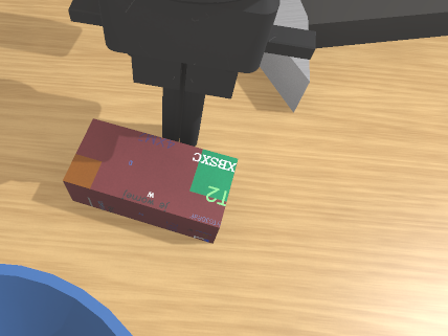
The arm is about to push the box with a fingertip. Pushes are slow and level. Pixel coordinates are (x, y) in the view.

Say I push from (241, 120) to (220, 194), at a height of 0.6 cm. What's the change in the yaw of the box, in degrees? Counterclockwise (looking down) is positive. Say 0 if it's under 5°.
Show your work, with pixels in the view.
In the view, it goes mostly down.
The center of mass is at (152, 180). Projected to the push's height, it's at (152, 185).
The push's line passes right of the center of mass.
Pushing down, right of the center of mass, turns it clockwise.
Answer: -23
